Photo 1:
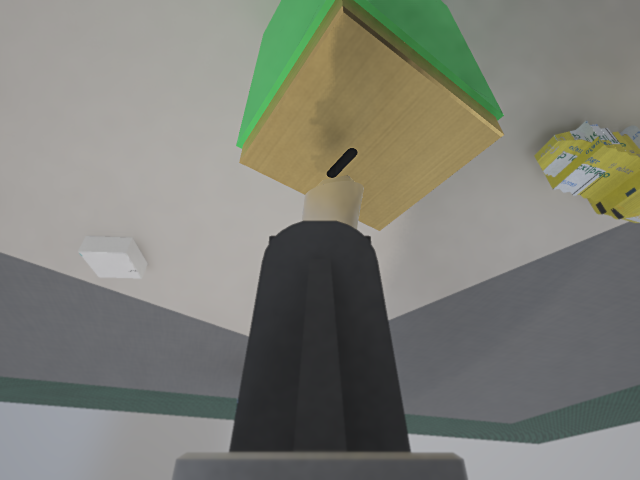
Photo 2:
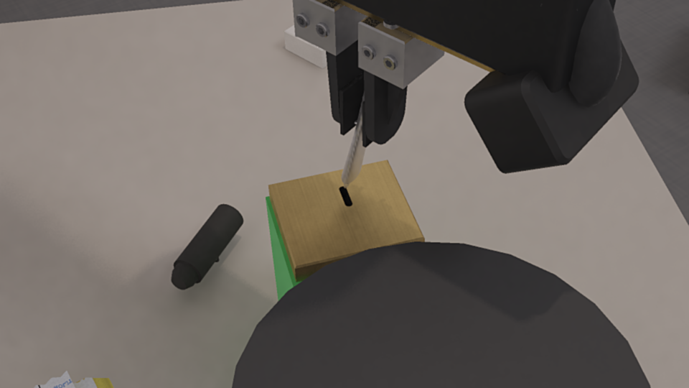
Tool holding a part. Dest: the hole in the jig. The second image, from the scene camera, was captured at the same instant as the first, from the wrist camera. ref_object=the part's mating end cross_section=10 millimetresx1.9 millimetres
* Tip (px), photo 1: (335, 179)
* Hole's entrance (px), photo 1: (341, 163)
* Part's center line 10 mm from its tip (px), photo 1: (331, 204)
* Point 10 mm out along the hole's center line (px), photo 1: (342, 191)
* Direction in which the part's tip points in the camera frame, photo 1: [0.11, -0.66, 0.74]
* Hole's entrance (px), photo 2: (345, 196)
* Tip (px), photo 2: (348, 182)
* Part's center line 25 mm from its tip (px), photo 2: (362, 132)
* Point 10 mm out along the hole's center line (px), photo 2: (345, 176)
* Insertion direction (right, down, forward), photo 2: [0.02, 0.71, 0.70]
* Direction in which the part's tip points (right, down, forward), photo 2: [-0.18, 0.67, 0.72]
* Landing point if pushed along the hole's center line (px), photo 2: (349, 194)
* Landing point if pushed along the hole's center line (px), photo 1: (335, 162)

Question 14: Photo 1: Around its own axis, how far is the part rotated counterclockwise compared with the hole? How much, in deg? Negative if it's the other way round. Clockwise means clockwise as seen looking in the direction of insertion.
-38

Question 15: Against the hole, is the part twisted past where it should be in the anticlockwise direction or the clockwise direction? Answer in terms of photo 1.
clockwise

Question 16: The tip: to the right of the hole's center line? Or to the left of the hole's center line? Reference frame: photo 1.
Left

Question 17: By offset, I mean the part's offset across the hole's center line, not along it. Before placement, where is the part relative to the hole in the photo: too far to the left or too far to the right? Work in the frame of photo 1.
It's too far to the left.

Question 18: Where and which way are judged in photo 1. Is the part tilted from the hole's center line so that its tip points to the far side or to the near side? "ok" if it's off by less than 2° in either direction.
Far side

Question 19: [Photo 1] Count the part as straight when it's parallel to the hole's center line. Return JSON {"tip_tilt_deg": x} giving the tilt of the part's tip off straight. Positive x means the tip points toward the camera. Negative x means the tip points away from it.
{"tip_tilt_deg": -11}

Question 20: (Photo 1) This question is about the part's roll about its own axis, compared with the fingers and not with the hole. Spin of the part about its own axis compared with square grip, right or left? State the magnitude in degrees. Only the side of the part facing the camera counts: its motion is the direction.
Left, 18°

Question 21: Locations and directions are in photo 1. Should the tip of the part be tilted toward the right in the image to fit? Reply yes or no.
no

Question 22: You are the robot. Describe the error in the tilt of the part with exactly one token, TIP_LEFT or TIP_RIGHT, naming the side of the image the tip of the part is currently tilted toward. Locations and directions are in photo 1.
TIP_RIGHT

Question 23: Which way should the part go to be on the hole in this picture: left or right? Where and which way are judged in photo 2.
left

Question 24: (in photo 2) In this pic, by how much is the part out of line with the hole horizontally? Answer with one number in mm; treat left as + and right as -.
-1.3 mm
